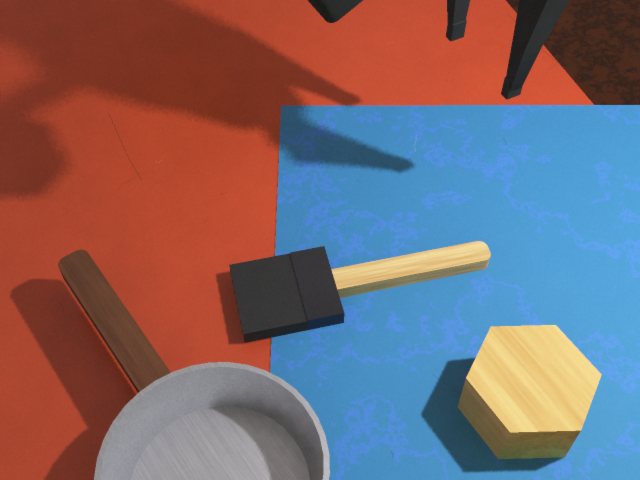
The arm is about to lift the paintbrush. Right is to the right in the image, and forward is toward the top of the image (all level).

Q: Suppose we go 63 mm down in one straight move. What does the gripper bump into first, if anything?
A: Nothing
